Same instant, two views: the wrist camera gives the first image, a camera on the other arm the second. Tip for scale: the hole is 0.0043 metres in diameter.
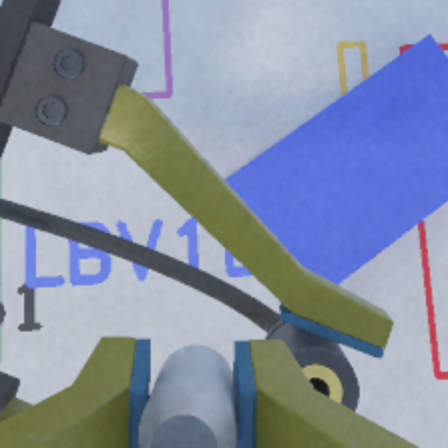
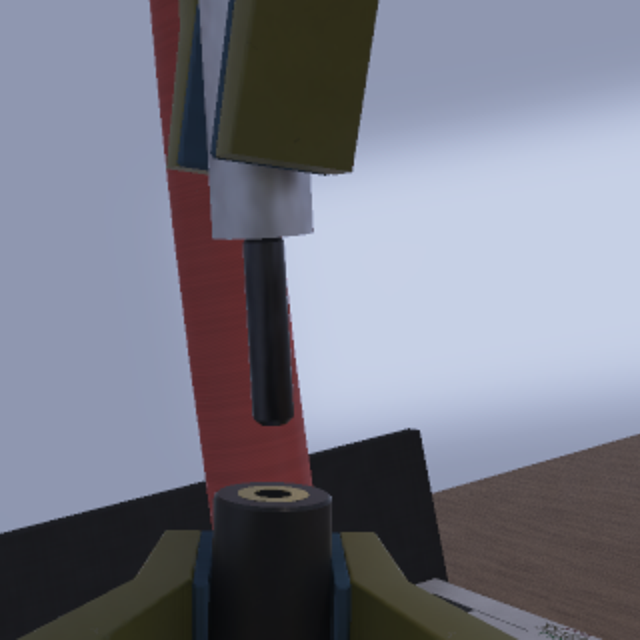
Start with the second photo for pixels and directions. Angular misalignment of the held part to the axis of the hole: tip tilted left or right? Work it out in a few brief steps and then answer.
Tip at [273, 422]
20 mm back along its center line: [261, 214]
If it were straight, that would be at [278, 213]
The difference has a component of 16.1 px left
At about 10.36 px/mm, that's 16.1 / 10.36 = 1.6 mm
Its rear end leans asin(1.6 / 20) = 5° that way, so its tip points right
So: right

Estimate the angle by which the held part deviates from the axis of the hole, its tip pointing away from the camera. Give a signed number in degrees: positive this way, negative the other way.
+4

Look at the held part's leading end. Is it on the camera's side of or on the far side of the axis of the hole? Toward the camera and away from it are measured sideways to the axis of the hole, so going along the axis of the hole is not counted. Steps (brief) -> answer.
The second photo: tip at [273, 422], hole at [273, 493]
The first photo: tip at [199, 363], hole at [315, 392]
Let g be the gap along the axis, d the offset away from the second photo's camera, and s the offset to the right in the second photo
s ≈ -0.1 mm
In the second photo it looks 6.5 mm out along the axis: 0.98 g + 0.22 d = 6.5
In the first photo it looks -13.5 mm across the axis (right is positive): 0.72 d - 0.7 s = -13.5
Solving: g = 10.9 mm, d = -18.8 mm
So: camera's side
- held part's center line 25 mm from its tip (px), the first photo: [194, 395]
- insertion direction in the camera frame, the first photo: [-0.01, 0.11, 0.99]
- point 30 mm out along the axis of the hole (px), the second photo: [278, 226]
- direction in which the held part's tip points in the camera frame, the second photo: [0.06, 1.00, -0.01]
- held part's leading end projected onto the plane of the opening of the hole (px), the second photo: [271, 538]
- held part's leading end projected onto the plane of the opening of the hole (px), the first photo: [198, 345]

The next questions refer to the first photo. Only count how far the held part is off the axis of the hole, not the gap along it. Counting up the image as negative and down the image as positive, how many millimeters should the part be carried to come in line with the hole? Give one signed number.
+6.9 mm

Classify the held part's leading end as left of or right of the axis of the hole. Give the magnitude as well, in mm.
left, 17.6 mm

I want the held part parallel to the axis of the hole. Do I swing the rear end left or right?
right
